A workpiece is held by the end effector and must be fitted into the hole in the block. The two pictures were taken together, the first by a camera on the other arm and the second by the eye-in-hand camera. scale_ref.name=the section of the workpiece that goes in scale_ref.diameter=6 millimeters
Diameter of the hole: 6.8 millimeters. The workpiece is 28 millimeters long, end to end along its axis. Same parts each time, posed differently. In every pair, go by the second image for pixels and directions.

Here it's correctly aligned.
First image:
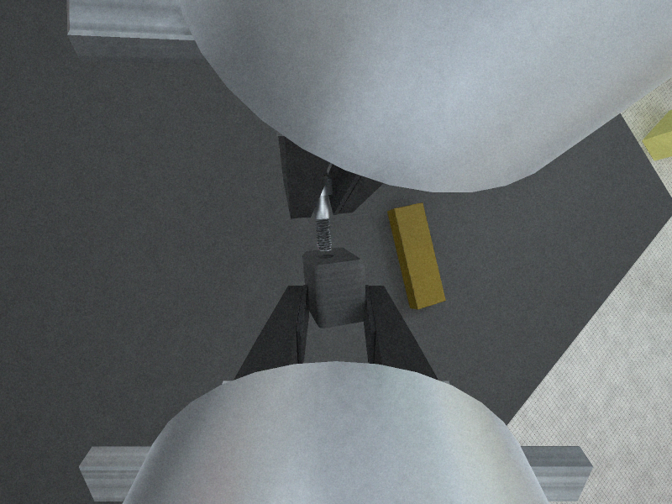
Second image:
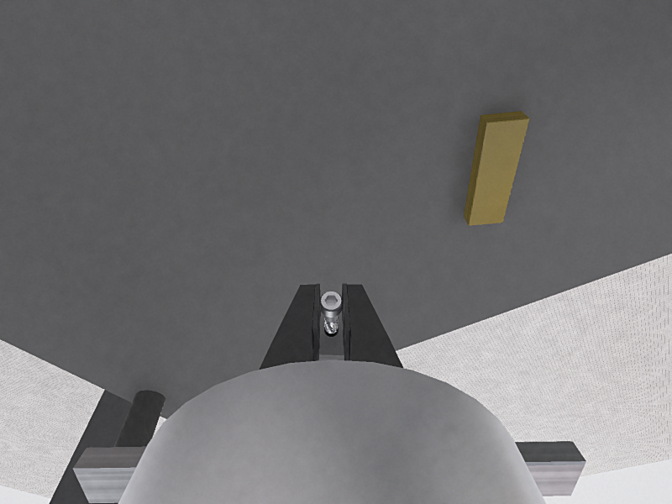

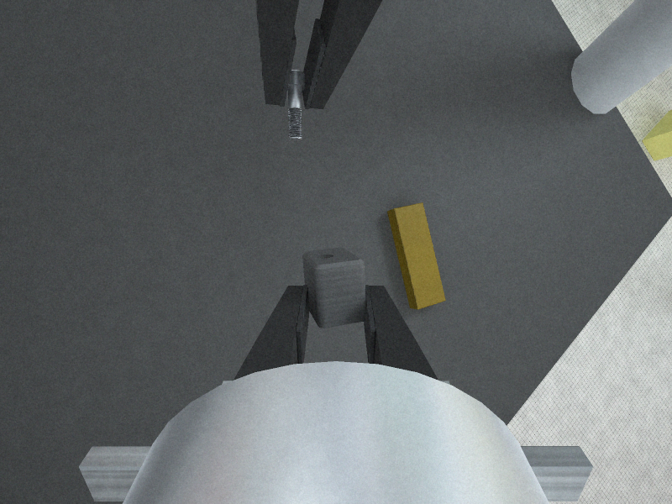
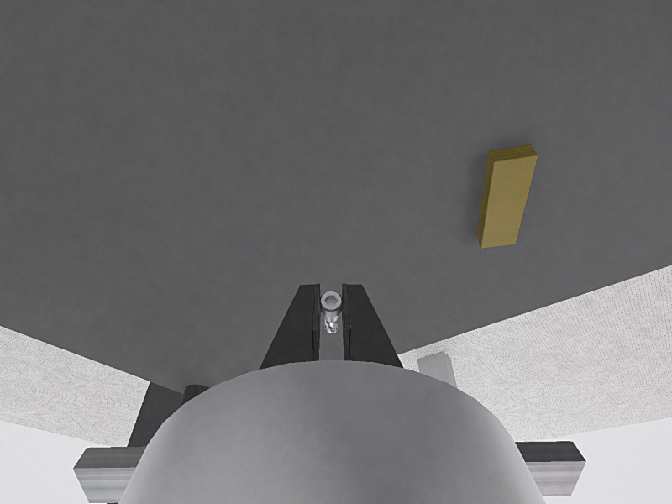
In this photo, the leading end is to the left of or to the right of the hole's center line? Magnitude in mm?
left, 2.7 mm

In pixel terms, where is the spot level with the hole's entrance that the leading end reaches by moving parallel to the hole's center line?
(339, 351)

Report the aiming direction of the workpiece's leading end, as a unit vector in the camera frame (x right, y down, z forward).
[-0.01, 0.56, 0.83]

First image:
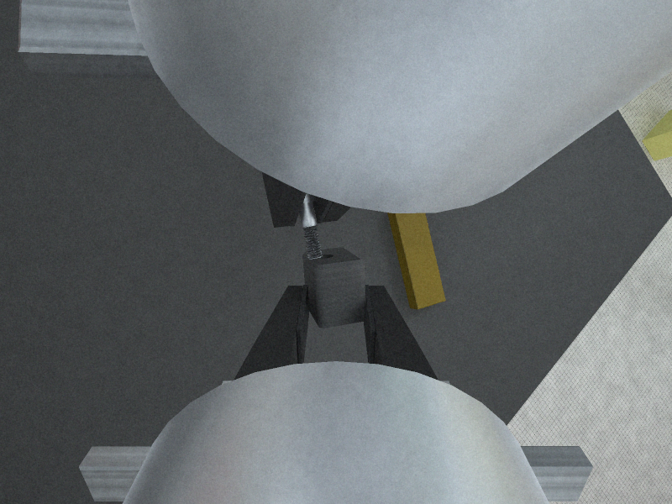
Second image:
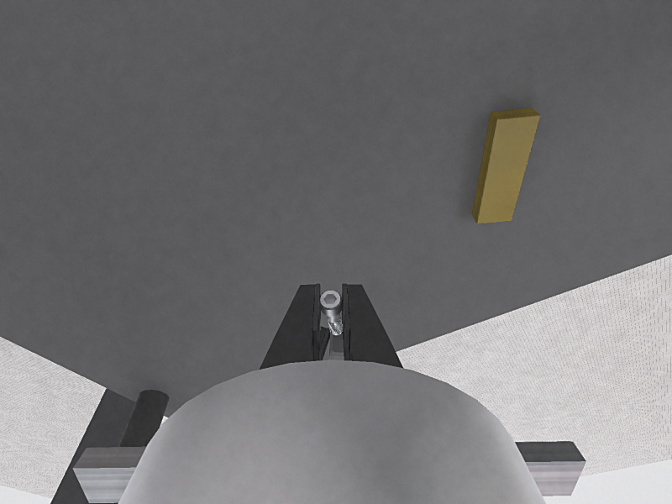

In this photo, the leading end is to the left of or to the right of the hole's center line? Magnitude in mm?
left, 4.3 mm

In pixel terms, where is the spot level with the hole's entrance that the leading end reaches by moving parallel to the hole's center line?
(336, 330)

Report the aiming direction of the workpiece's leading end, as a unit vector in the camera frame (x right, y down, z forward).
[0.09, 0.61, 0.79]

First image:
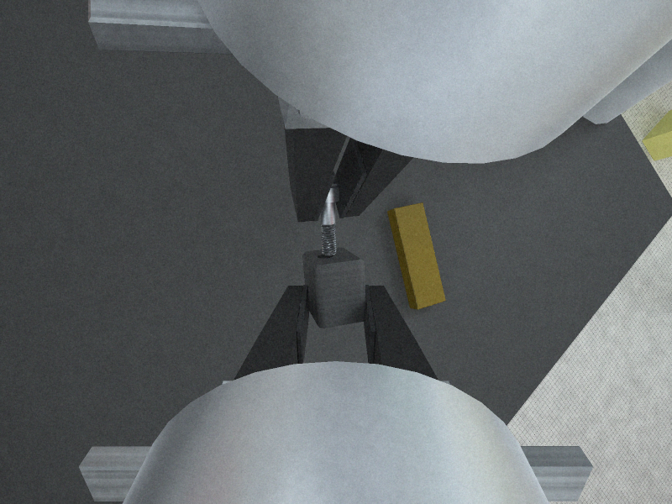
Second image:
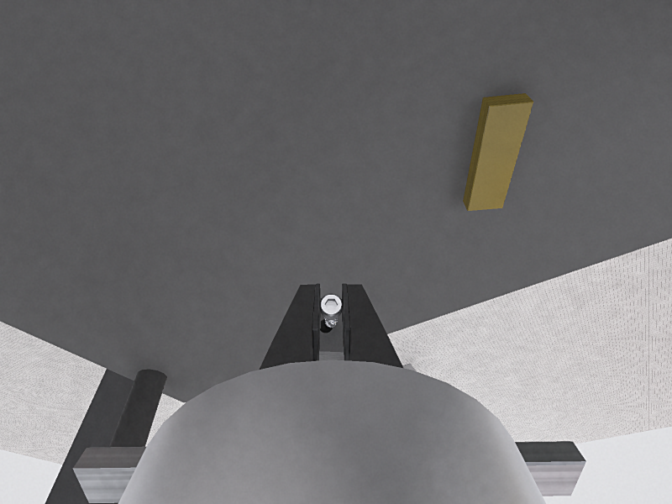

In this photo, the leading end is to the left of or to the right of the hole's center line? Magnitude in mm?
right, 2.5 mm

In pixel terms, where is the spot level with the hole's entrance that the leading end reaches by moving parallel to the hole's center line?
(330, 321)

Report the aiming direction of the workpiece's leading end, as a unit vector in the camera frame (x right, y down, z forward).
[-0.02, 0.42, 0.91]
